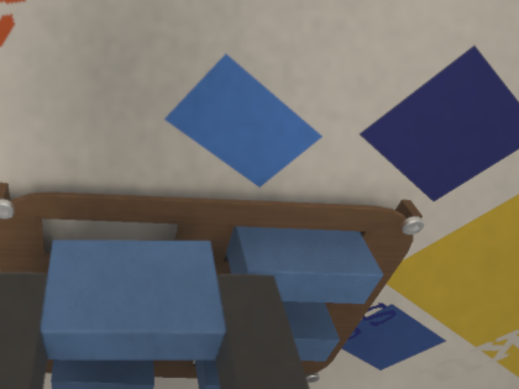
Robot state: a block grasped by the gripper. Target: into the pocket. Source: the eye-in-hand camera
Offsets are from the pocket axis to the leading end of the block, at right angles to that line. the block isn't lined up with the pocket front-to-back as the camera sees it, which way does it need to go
back, away from the camera

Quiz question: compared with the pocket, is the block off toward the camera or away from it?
Toward it

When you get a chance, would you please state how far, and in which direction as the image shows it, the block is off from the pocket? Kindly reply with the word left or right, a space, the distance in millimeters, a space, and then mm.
right 6 mm

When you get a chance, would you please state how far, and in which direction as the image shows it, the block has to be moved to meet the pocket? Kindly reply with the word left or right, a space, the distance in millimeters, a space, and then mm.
left 6 mm

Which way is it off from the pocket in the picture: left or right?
Right

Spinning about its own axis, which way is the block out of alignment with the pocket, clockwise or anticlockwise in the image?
It's out anticlockwise.

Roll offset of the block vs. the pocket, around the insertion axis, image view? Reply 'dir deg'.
ccw 2

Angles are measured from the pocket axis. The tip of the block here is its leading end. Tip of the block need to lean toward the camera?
No

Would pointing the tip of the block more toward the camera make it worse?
Yes
